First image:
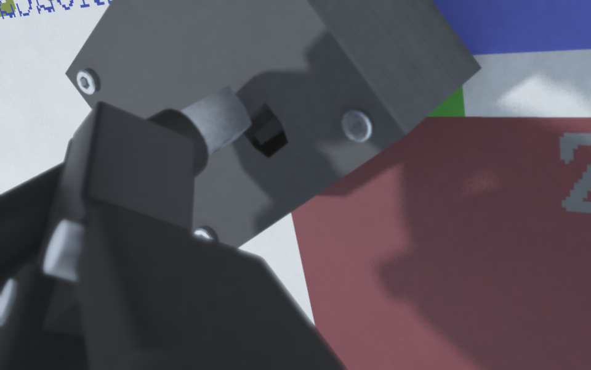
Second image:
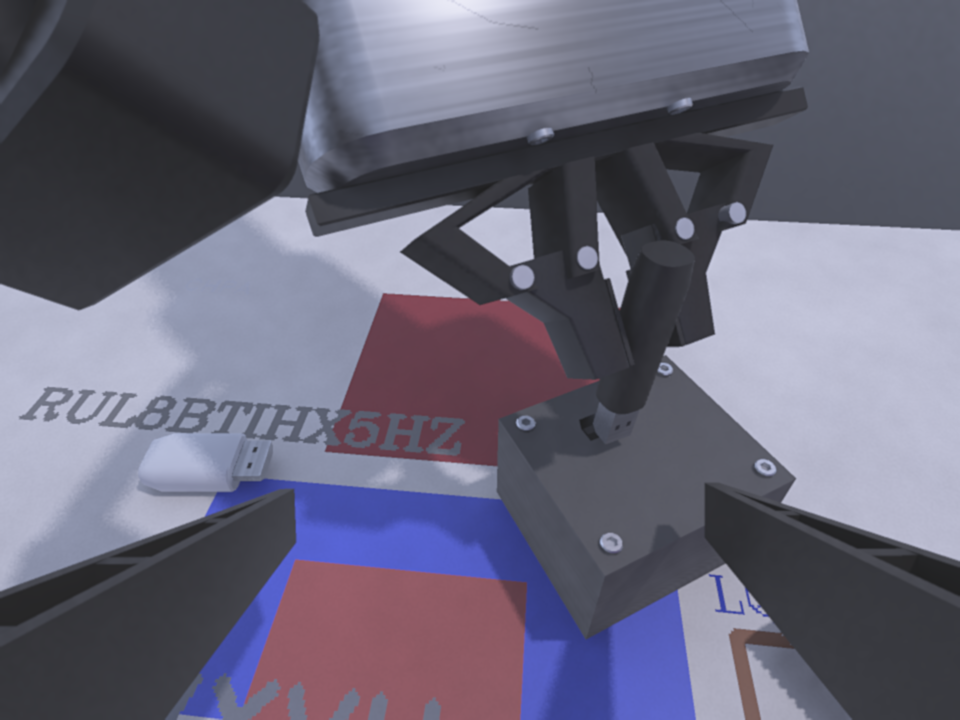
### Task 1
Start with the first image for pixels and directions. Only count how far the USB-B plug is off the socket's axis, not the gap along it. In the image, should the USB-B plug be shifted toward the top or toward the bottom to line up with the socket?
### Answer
Toward the bottom
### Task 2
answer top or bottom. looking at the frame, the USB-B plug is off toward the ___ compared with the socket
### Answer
top
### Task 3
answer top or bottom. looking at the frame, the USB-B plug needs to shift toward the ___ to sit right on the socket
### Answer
bottom
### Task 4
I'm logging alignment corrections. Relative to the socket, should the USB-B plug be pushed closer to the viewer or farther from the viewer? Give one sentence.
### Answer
It should be pushed closer to the viewer.
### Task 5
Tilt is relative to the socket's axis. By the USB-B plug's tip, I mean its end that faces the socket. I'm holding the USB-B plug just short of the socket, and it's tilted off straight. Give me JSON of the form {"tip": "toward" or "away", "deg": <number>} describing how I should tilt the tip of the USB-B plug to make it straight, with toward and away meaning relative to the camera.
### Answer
{"tip": "away", "deg": 5}
